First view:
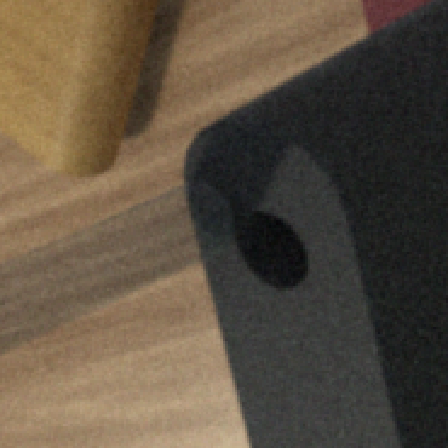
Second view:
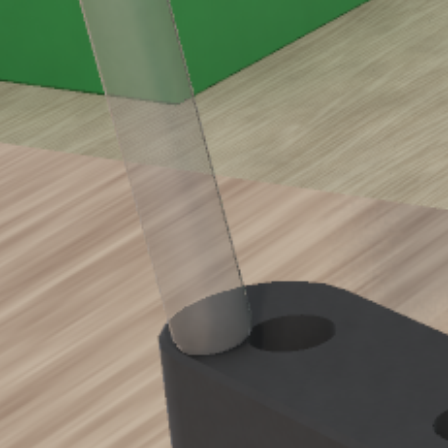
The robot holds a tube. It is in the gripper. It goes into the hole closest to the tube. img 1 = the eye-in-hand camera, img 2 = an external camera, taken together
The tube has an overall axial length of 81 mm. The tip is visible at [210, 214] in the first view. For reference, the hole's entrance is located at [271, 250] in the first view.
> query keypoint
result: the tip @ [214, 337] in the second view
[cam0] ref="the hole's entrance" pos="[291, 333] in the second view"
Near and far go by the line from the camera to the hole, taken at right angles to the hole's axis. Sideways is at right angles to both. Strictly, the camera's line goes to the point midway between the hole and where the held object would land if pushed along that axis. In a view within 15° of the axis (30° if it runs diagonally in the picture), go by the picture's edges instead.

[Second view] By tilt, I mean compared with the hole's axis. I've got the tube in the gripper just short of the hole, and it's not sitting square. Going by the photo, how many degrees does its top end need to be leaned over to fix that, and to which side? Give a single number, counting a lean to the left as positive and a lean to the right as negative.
-8°
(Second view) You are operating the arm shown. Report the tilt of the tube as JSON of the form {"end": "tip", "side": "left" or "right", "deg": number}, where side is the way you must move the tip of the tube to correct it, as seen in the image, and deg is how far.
{"end": "tip", "side": "left", "deg": 8}
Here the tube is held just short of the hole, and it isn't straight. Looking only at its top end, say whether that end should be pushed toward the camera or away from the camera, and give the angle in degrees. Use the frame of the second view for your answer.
Away from the camera, 2°
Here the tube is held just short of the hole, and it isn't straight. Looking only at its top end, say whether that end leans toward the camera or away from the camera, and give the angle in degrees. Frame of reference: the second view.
Toward the camera, 2°
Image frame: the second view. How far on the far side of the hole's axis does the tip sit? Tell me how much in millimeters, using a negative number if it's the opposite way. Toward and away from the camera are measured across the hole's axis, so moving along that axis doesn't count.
-0.3
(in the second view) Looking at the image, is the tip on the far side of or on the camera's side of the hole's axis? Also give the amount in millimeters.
0.3 mm to the camera's side
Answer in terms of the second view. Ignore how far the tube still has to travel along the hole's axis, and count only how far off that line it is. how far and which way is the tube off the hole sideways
7.4 mm left
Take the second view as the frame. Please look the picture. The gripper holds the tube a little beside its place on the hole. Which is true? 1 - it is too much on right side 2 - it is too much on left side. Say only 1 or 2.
2
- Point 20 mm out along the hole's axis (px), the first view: [143, 333]
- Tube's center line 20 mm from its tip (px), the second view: [165, 153]
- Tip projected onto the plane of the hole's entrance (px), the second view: [215, 343]
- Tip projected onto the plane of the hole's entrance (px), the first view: [214, 212]
